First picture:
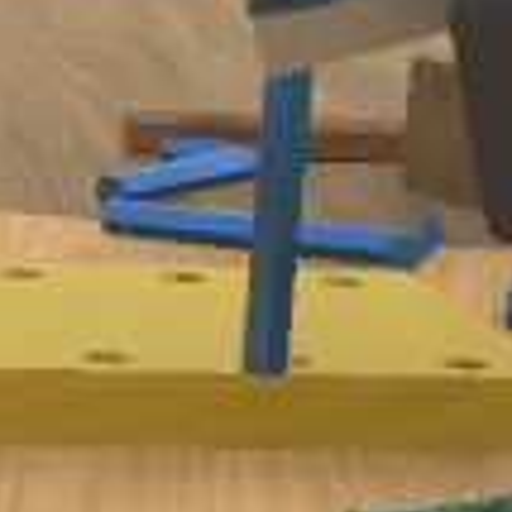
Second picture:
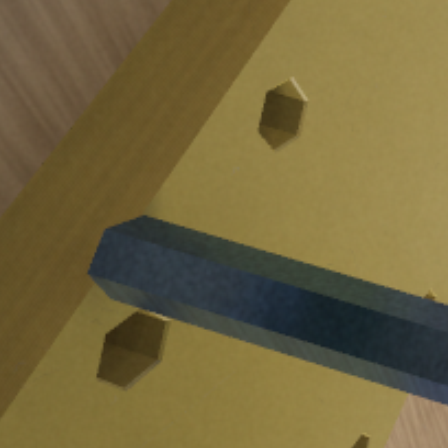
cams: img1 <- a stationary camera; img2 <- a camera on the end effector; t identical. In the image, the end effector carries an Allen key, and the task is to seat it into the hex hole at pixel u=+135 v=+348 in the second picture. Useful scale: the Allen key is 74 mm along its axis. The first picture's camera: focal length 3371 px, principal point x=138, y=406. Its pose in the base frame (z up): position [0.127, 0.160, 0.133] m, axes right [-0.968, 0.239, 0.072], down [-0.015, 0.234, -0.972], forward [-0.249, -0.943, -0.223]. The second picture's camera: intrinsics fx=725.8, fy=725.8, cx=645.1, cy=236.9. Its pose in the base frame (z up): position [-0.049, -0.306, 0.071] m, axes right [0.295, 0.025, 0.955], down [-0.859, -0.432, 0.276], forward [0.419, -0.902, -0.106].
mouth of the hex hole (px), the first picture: x=288, y=360
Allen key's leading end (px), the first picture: x=263, y=370
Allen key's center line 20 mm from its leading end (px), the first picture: x=273, y=255
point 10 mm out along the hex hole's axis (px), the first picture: x=293, y=303
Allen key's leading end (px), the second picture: x=123, y=255
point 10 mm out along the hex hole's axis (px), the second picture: x=217, y=375
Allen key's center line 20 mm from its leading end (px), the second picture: x=300, y=309
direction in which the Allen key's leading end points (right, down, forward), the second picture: [-0.96, -0.26, 0.13]
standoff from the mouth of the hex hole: 0.3 mm
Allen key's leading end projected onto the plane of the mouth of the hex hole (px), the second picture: x=121, y=254
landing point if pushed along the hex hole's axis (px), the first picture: x=263, y=372
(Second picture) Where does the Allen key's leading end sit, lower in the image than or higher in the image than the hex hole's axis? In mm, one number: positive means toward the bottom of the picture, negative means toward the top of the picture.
-8.5
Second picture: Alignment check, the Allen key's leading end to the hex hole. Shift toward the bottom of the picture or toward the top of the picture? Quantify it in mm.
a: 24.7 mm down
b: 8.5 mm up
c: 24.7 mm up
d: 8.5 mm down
d
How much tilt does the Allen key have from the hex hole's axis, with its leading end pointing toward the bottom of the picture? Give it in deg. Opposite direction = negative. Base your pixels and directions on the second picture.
+0.4
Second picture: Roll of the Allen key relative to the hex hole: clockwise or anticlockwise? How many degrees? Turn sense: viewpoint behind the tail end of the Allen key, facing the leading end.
clockwise, 12.9°
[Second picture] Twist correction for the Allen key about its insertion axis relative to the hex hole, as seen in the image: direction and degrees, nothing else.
counterclockwise 12.9°
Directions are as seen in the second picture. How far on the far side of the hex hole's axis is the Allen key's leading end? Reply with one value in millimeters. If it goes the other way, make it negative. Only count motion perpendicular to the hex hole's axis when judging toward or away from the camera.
-8.3
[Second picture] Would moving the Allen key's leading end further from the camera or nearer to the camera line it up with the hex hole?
further
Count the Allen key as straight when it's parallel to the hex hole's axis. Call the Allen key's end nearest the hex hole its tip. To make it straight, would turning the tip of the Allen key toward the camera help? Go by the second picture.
Yes
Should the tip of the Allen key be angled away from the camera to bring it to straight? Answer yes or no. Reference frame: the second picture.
no
